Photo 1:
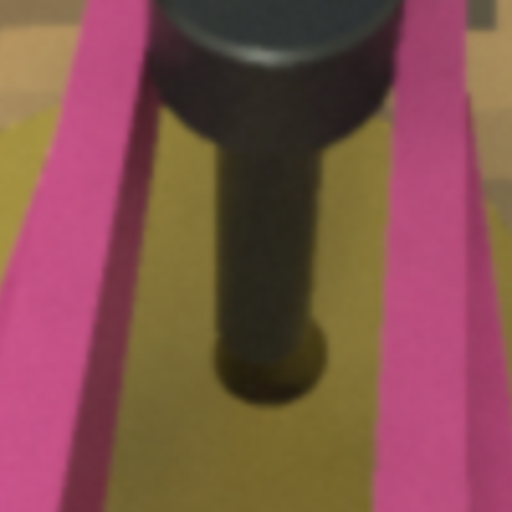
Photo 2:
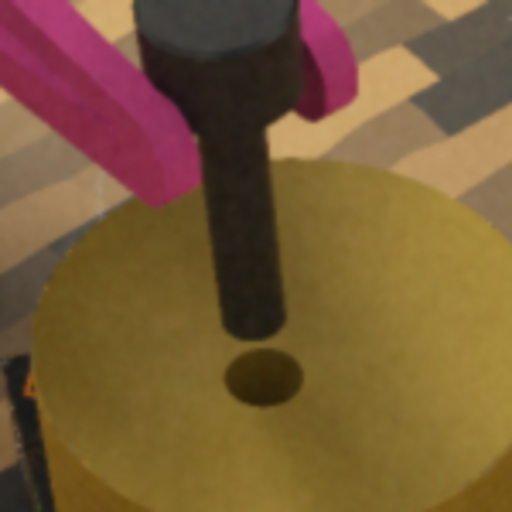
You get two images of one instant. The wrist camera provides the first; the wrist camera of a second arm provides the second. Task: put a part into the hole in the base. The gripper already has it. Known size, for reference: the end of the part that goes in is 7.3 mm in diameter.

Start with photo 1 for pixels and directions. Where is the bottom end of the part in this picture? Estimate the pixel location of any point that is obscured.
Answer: (262, 319)
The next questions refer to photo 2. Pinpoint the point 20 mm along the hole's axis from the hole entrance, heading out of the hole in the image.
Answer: (257, 243)
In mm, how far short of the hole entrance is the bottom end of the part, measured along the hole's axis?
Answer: 8.0 mm
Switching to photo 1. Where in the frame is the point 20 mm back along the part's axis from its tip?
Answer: (269, 167)
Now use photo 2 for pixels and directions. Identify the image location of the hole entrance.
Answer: (264, 377)
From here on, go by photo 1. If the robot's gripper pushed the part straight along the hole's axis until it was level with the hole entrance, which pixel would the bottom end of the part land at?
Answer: (266, 372)
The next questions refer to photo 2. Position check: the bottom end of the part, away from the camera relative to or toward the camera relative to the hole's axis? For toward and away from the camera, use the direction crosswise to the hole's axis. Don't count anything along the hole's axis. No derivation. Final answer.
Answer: away
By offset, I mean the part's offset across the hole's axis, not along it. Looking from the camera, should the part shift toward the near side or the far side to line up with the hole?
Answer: Near side
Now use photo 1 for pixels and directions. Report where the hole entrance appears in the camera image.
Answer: (270, 353)
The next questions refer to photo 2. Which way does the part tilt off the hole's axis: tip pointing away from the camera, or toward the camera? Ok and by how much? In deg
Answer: 1.6 degrees away
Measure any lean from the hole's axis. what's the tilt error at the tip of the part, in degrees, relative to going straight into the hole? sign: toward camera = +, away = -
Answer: -1.6°
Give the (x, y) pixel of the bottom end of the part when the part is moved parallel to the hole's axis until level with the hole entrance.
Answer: (256, 368)
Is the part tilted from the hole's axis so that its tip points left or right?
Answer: right
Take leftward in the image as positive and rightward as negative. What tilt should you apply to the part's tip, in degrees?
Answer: 2.8°
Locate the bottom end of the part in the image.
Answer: (253, 317)
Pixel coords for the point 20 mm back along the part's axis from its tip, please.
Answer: (237, 180)
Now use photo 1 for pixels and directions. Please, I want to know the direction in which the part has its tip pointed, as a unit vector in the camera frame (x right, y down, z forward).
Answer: [-0.07, 0.72, 0.69]
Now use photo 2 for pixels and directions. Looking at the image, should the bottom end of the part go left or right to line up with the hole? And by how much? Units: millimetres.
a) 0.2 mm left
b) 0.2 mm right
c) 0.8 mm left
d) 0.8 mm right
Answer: d
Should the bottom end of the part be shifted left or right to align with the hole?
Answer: right
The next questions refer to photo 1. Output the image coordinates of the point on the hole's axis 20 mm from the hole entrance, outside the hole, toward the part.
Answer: (261, 210)
